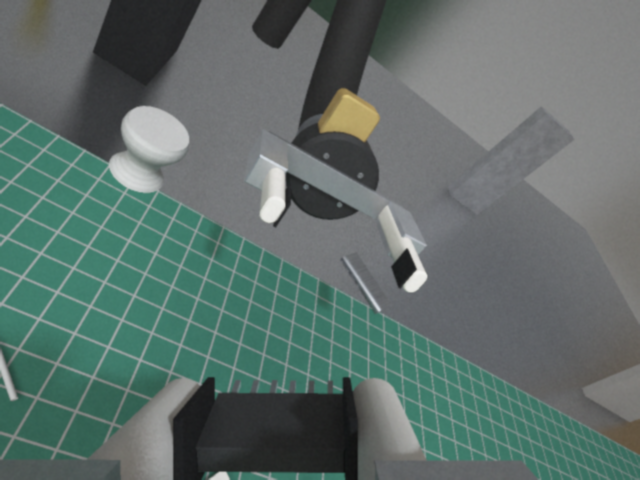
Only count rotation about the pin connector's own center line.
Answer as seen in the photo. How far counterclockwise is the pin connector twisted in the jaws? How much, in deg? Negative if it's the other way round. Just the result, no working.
0
